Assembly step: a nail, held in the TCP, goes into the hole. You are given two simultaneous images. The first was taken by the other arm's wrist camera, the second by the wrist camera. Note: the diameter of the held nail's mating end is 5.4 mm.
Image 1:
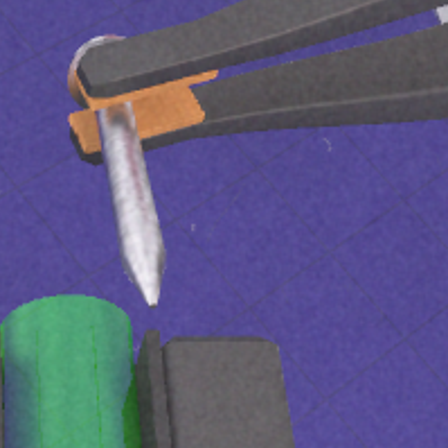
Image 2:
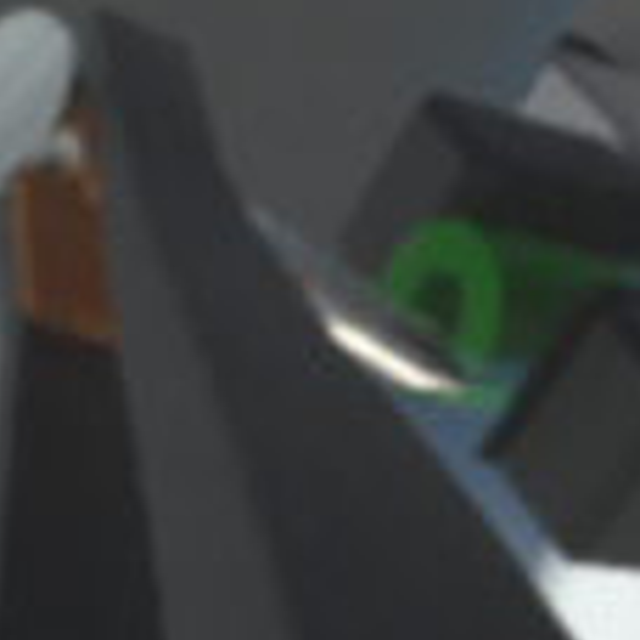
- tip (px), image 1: (153,306)
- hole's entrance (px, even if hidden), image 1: (64,332)
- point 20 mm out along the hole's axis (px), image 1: (56,189)
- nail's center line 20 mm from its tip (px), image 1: (132,202)
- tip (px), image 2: (469,386)
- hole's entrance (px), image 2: (436,308)
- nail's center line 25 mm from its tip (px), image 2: (273,266)
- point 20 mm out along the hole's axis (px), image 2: (247,270)
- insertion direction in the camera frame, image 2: [0.81, 0.22, 0.54]
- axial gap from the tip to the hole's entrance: 3 mm
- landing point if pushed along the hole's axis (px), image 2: (498,391)
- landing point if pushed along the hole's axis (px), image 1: (155,330)
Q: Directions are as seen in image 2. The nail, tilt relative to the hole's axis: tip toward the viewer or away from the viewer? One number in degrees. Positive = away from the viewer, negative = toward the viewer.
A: 9
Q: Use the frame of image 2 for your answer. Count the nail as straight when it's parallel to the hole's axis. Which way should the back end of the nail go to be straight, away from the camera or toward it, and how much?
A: Away from the camera, 9 degrees.
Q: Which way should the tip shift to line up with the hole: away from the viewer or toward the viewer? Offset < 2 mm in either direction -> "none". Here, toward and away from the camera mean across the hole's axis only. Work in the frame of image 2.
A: away
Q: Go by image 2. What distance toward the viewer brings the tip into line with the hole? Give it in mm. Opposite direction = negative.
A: -9
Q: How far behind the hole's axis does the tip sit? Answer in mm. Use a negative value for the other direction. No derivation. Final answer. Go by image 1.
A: 1
